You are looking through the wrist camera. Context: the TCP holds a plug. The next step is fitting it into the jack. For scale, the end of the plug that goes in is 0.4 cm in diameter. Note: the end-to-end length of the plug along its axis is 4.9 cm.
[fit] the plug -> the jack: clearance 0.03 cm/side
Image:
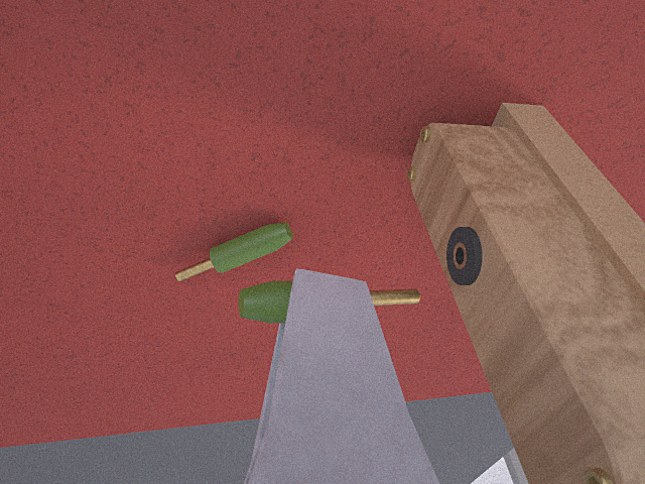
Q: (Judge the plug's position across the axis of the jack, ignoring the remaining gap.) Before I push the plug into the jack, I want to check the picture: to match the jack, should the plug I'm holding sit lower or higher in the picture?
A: higher
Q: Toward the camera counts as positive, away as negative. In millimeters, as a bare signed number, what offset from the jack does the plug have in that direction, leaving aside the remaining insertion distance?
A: -11
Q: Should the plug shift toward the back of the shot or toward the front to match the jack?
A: Toward the front
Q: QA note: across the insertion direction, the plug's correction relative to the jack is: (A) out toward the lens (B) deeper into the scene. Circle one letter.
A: A
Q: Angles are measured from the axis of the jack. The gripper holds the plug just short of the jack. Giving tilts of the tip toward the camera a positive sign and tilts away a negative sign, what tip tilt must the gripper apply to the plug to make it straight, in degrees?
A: +10°
